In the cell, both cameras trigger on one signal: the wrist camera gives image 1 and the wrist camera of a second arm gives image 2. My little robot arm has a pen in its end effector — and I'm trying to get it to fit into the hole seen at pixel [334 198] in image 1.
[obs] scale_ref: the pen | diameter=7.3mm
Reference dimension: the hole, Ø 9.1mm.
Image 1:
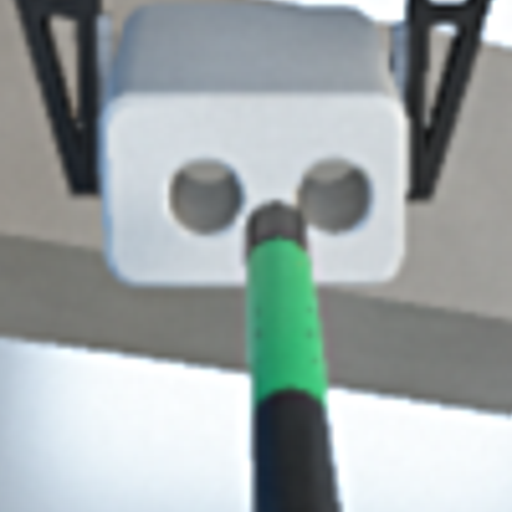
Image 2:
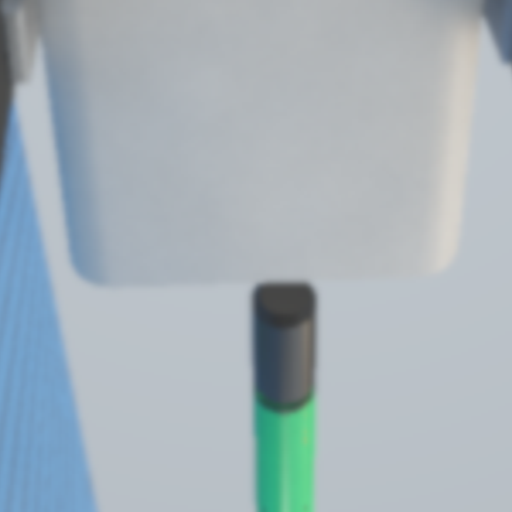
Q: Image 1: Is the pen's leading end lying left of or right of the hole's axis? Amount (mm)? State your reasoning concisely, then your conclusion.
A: Leading end at (275, 229), hole at (334, 198)
Gap along the axis ≈ 15.0 mm
Pushed straight in, it lands at (272, 193)
Its miss has a component of 60.1 px left
Scale that way ≈ 8.28 px/mm
Offset = 60.1 / 8.28 = 7.3 mm
Final answer: 7.3 mm left
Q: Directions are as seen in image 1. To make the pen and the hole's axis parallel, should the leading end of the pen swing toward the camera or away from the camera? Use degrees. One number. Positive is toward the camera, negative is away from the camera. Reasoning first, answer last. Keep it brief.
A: Leading end at (275, 229)
50 mm back along its center line: (287, 388)
If it were straight, that would be at (286, 389)
The difference has a component of 0.2 px toward the camera
At about 10.36 px/mm, that's 0.2 / 10.36 = 0.0 mm
Its tail end leans asin(0.0 / 50) = 0° that way
Final answer: 0
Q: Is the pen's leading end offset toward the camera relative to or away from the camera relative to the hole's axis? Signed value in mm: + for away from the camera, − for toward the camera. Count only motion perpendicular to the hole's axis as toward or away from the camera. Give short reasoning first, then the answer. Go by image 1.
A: Image 1: leading end at (275, 229), hole at (334, 198)
Image 2: leading end at (284, 294), hole at (357, 187)
Let g be the gap along the axis, d the offset away from image 1's camera, and s the offset to the right in image 1
s ≈ -7.3 mm
In image 1 it looks 2.2 mm out along the axis: 0.27 g + 0.96 d + 0.05 s = 2.2
In image 2 it looks 11.5 mm out along the axis: 0.68 g - 0.73 d - 0.01 s = 11.5
Solving: g = 15.1 mm, d = -1.6 mm
Final answer: -1.6
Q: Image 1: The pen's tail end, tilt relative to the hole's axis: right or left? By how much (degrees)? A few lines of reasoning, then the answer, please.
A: Leading end at (275, 229)
50 mm back along its center line: (287, 388)
If it were straight, that would be at (286, 389)
The difference has a component of 1.3 px right
At about 10.93 px/mm, that's 1.3 / 10.93 = 0.1 mm
Its tail end leans asin(0.1 / 50) = 0° that way
Final answer: 0°
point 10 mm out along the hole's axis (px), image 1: (338, 222)
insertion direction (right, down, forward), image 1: [-0.03, -0.51, 0.86]
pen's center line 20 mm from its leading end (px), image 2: (284, 408)
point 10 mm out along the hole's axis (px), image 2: (354, 254)
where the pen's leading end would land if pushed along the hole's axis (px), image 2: (284, 195)
